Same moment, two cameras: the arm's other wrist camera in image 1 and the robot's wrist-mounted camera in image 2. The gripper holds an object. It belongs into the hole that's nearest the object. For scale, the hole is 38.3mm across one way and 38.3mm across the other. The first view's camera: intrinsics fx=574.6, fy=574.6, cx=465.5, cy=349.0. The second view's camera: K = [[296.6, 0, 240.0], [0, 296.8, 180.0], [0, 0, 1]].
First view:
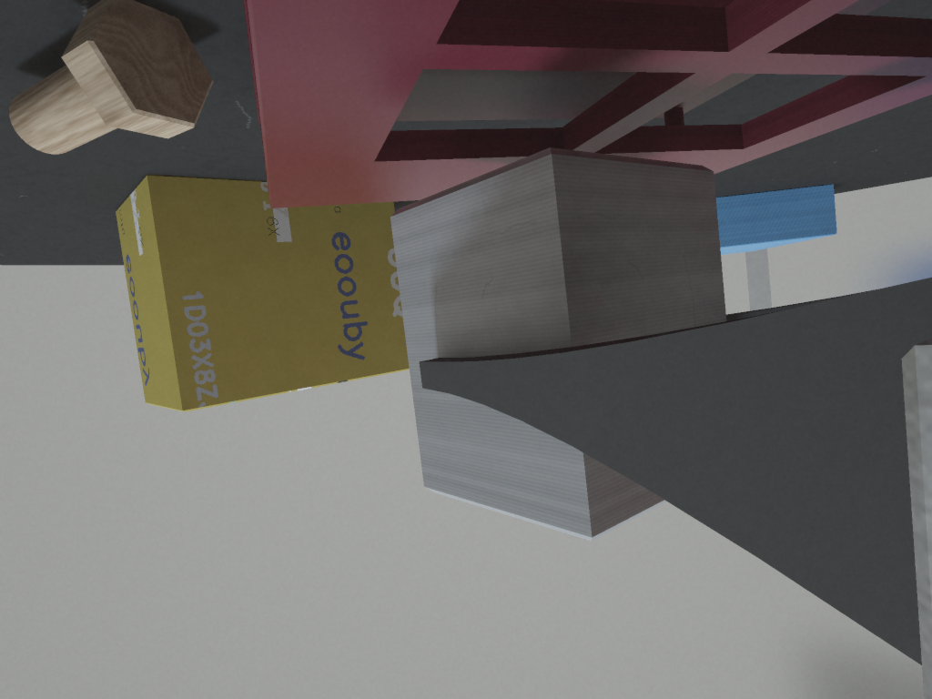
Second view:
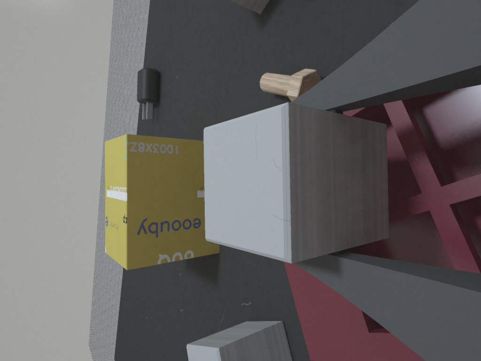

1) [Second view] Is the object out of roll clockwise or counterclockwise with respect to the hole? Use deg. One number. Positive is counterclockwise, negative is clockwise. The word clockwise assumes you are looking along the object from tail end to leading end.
-21
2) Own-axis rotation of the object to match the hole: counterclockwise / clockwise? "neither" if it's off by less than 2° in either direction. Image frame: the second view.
counterclockwise
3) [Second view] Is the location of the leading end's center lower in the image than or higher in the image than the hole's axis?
lower
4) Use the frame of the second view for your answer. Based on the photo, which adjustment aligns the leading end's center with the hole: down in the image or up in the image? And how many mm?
up, 6.8 mm
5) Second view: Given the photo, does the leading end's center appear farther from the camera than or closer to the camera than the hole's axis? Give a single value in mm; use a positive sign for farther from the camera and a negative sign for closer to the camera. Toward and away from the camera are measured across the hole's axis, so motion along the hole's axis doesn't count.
+0.4
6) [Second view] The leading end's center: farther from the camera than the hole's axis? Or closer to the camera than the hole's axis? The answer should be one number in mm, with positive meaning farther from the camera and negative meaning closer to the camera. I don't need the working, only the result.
+0.4
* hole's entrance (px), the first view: [512, 123]
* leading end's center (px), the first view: [545, 187]
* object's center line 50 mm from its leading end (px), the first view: [576, 479]
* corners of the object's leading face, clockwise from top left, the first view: [398, 208], [550, 147], [702, 165], [543, 211]
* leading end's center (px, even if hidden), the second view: [339, 181]
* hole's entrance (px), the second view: [354, 164]
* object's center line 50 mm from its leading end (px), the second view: [237, 183]
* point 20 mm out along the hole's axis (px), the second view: [324, 163]
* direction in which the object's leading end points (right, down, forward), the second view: [0.79, -0.01, 0.62]
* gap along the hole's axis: 9.6 mm
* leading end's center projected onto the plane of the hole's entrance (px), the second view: [353, 181]
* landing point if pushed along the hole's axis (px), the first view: [539, 129]
